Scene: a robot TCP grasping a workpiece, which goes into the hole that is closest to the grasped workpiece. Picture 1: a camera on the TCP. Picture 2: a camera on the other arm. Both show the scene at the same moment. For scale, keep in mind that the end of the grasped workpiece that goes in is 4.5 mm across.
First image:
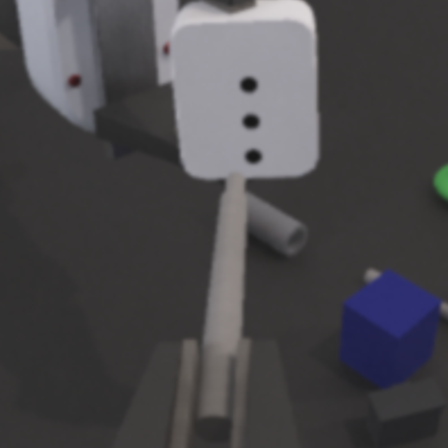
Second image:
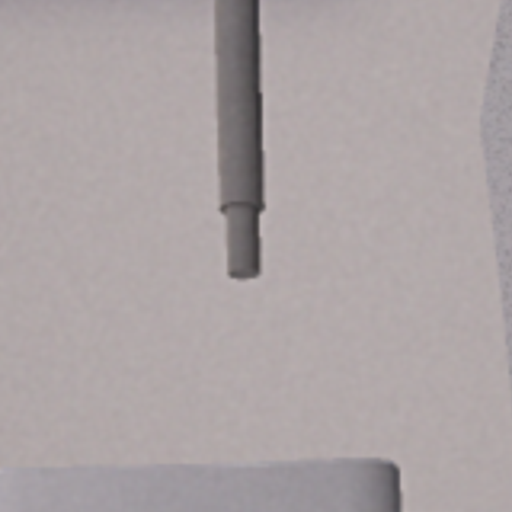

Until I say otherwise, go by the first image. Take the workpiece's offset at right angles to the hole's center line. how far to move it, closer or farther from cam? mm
closer, 2 mm

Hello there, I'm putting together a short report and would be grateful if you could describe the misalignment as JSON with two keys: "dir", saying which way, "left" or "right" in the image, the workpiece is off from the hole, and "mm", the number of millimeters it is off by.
{"dir": "left", "mm": 3}

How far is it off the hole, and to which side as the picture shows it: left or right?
3 mm to the left
